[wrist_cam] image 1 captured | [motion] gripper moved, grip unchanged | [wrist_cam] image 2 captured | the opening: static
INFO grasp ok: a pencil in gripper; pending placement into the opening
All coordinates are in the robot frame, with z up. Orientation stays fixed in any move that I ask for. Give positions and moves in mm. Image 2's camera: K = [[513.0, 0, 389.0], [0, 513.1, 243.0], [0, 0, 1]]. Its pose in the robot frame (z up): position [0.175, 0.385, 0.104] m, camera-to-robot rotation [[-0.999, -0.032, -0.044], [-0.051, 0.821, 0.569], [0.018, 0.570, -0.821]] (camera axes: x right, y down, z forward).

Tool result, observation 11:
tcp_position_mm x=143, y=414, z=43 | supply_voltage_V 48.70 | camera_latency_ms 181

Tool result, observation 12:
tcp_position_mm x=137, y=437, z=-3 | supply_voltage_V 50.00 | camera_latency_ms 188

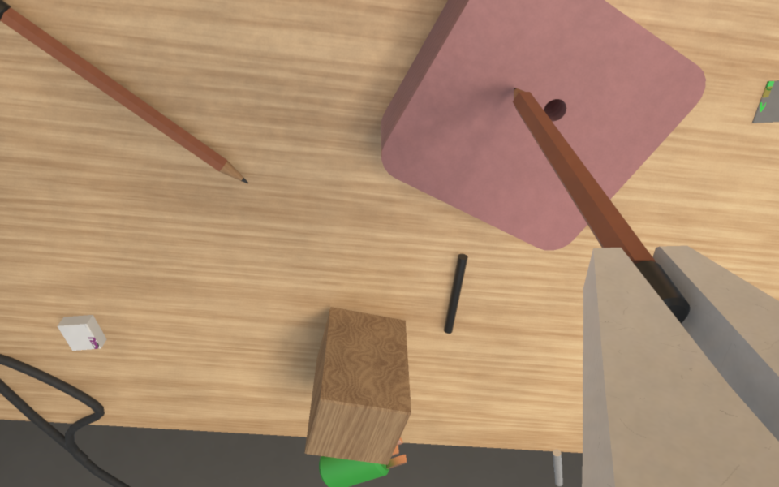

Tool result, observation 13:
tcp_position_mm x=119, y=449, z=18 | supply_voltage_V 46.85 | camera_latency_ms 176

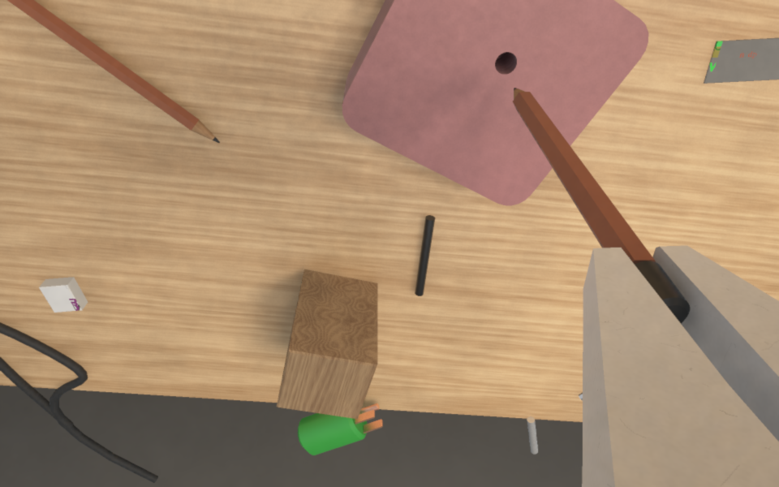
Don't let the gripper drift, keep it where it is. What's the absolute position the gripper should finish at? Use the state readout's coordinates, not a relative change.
x=119, y=449, z=18
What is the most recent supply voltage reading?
46.85 V
